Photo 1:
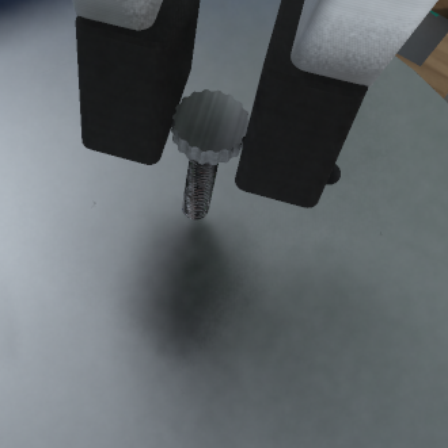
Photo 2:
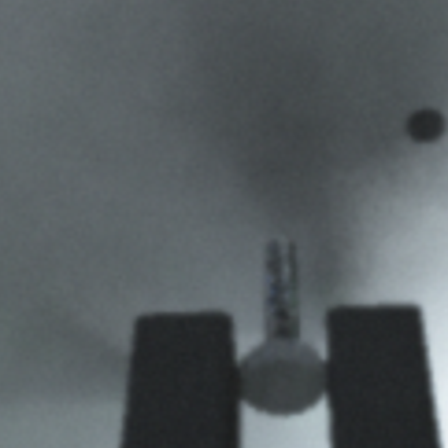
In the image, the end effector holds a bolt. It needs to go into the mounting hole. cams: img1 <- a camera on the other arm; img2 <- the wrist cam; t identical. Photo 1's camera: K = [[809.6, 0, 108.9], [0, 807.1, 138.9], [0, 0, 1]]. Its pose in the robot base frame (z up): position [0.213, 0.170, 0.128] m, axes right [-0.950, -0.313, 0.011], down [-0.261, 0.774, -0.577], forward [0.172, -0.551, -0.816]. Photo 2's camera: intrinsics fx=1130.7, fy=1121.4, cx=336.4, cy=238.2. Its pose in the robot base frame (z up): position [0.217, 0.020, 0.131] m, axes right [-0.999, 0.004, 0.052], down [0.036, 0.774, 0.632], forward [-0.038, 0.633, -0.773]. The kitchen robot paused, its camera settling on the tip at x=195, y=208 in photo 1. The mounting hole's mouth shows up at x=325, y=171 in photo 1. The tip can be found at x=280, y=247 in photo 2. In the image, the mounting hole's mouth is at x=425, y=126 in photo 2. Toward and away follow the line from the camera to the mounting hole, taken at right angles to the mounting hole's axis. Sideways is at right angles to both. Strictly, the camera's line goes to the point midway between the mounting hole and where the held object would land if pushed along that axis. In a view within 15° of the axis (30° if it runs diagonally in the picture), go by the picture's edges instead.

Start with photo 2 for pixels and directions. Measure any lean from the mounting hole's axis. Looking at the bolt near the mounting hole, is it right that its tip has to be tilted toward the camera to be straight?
No
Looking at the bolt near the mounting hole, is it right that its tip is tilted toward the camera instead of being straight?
Yes
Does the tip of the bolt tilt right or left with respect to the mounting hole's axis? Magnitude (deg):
0 degrees
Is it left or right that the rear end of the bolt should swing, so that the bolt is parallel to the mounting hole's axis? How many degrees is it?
0 degrees
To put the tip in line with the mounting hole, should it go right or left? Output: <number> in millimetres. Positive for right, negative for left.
18.8
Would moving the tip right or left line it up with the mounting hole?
Right
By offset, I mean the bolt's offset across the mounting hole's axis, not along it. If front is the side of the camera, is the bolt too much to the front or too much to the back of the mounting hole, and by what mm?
Too much to the back, 13.4 mm.
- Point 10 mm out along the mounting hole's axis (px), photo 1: x=340, y=135
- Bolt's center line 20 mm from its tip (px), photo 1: x=208, y=133
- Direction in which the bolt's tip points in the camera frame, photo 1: [0.00, 0.55, 0.83]
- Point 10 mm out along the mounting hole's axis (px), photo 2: x=436, y=176
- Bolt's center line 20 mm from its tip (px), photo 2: x=282, y=368
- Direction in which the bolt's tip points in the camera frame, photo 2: [-0.05, -0.66, 0.75]
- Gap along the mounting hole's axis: 3.2 mm
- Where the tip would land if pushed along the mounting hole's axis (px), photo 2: x=280, y=231
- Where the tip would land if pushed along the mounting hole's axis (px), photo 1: x=193, y=219
